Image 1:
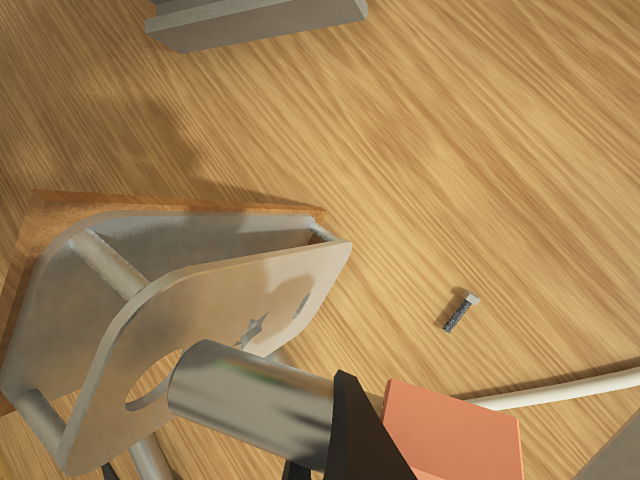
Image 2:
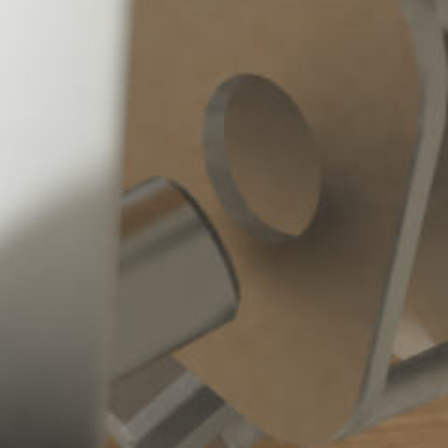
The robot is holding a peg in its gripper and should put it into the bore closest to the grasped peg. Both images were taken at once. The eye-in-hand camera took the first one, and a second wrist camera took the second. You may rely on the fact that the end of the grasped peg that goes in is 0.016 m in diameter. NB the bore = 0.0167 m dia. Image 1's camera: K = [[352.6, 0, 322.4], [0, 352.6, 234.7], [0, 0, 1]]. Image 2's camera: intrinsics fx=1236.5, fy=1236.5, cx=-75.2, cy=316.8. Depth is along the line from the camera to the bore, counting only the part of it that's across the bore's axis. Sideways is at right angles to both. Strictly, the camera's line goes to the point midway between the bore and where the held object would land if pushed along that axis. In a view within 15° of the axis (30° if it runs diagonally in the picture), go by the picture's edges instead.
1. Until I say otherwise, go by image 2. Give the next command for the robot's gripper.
Swing the peg's tail end 10° toward the top of the picture and 18° nearer to the camera, pivoting on its tip. Shift the peg 6 mm toward the top of the picture and 4 mm nearer to the camera. Then guide it straight in.
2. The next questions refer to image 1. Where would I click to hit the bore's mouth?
(159, 379)
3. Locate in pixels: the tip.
(189, 374)
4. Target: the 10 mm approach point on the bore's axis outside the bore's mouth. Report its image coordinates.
(188, 409)
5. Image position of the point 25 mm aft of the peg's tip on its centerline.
(295, 412)
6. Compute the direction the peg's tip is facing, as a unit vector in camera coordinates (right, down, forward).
[-0.95, -0.22, 0.24]
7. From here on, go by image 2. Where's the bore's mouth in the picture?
(257, 159)
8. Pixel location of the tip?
(200, 243)
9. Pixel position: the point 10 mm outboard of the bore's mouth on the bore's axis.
(173, 187)
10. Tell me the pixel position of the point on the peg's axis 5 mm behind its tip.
(155, 268)
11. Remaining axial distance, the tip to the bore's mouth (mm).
6 mm
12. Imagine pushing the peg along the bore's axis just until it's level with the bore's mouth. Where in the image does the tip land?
(251, 225)
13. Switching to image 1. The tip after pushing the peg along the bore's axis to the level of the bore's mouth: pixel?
(170, 355)
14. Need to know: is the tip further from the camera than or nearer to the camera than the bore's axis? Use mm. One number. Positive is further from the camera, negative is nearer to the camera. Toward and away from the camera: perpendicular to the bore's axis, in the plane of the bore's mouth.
-6
